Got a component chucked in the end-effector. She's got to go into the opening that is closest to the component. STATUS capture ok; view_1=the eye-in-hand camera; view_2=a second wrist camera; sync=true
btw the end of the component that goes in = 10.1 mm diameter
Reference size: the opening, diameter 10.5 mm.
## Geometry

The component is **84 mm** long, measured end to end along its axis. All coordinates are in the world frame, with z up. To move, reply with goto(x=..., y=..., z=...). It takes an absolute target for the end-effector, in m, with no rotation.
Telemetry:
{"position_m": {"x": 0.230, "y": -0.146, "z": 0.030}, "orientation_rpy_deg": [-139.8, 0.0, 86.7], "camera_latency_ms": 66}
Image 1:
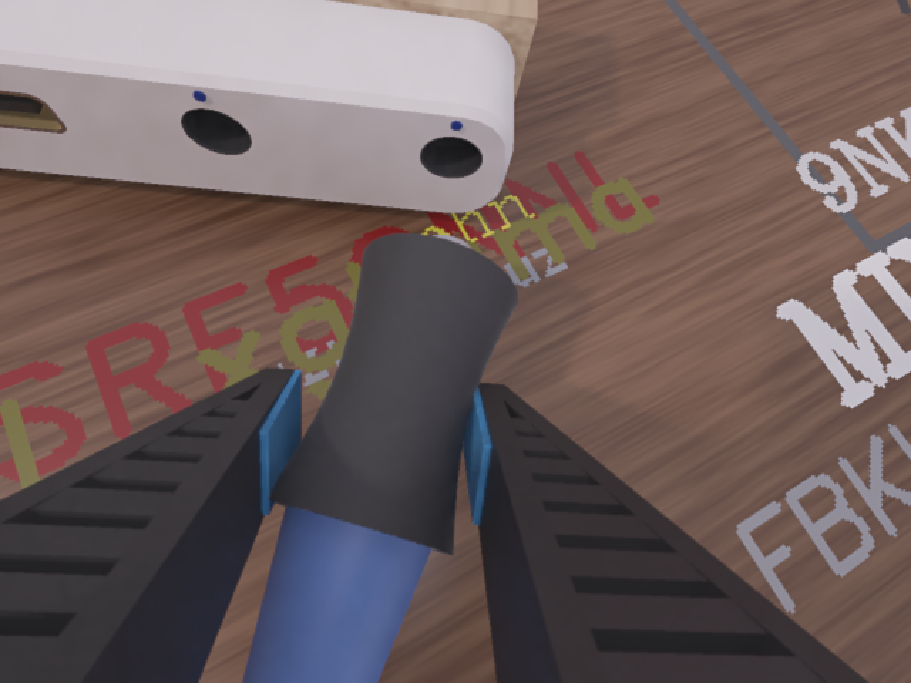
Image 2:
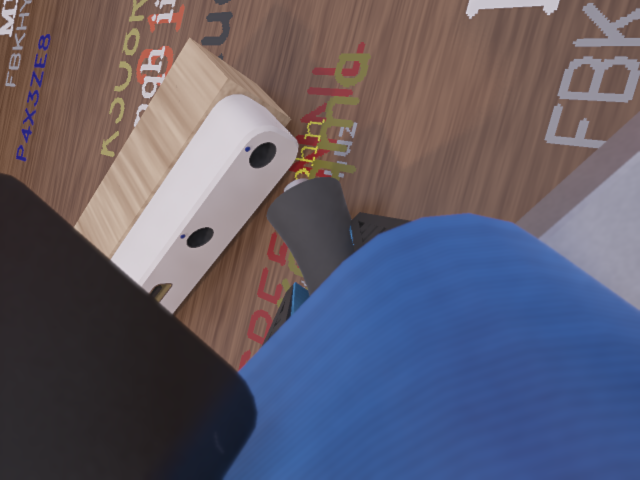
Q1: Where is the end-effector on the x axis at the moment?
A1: 0.230

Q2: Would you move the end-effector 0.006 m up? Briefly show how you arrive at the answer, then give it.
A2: Now at {"x": 0.230, "y": -0.146, "z": 0.030}
Move by {"x": 0.000, "y": 0.000, "z": 0.006}
x: 0.230 + 0.000 = 0.230
y: -0.146 + 0.000 = -0.146
z: 0.030 + 0.006 = 0.036
=> goto(x=0.230, y=-0.146, z=0.036)

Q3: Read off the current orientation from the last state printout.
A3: [-139.8, 0.0, 86.7]
